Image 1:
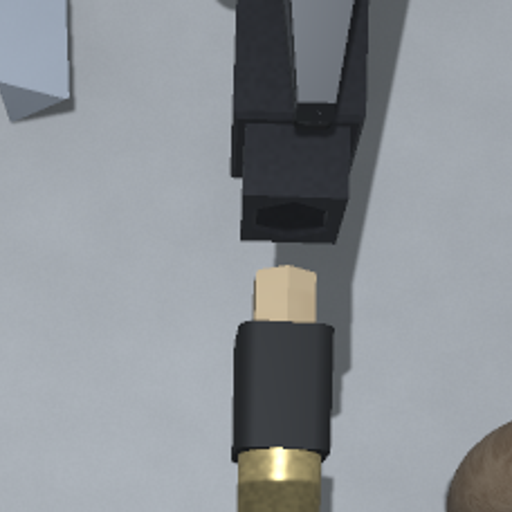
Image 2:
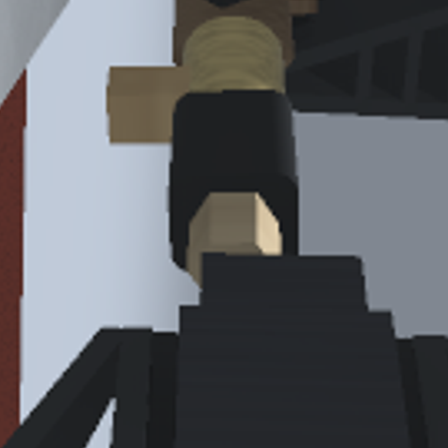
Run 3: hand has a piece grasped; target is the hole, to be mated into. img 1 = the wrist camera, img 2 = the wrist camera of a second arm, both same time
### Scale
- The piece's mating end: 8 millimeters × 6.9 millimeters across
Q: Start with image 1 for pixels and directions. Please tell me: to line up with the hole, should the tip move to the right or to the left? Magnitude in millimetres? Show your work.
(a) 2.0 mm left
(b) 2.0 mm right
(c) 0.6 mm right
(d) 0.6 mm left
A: Tip at [284, 276], hole at [291, 220]
Gap along the axis ≈ 5.4 mm
Pushed straight in, it lands at [285, 232]
Its miss has a component of 5.4 px to the left
Scale that way ≈ 8.62 px/mm
Offset = 5.4 / 8.62 = 0.6 mm
Answer: c

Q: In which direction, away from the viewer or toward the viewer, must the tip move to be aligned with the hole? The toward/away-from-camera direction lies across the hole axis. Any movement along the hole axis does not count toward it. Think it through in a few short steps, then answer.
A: Image 1: tip at [284, 276], hole at [291, 220]
Image 2: tip at [234, 274], hole at [277, 310]
Let g be the gap along the axis, d the offset away from image 1's camera, and s the offset to the right in image 1
s ≈ -0.6 mm
In image 1 it looks 6.3 mm out along the axis: 0.92 g + 0.39 d = 6.3
In image 2 it looks -3.6 mm across the axis (right is positive): -0.99 d + 0.14 s = -3.6
Solving: g = 5.3 mm, d = 3.6 mm
Answer: toward
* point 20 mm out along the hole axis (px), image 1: [286, 391]
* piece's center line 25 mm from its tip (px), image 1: [278, 487]
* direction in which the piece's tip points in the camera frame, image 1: [0.03, -0.99, 0.11]
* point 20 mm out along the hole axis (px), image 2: [272, 175]
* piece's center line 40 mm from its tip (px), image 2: [232, 43]
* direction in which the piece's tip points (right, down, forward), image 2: [-0.02, 0.58, -0.82]
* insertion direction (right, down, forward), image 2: [-0.01, 0.57, -0.82]
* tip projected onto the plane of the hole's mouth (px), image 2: [234, 313]
